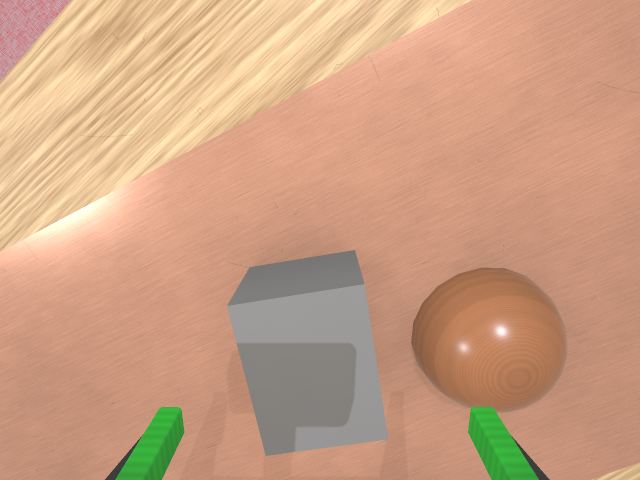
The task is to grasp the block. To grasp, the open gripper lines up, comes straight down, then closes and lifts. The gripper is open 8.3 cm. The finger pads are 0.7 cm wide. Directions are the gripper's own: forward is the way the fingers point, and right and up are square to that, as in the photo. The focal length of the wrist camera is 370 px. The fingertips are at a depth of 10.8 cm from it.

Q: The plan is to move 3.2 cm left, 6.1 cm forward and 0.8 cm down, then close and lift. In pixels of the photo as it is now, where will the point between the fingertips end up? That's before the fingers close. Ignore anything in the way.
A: [254, 336]

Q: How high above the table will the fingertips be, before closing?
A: 1.7 cm

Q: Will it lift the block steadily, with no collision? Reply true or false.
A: false

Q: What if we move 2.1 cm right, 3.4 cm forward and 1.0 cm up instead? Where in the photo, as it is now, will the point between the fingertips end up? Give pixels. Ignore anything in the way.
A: [381, 331]

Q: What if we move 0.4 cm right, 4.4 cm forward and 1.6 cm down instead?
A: [334, 375]

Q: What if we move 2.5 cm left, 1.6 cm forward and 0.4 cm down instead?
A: [251, 395]

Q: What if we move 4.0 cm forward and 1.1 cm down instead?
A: [325, 370]
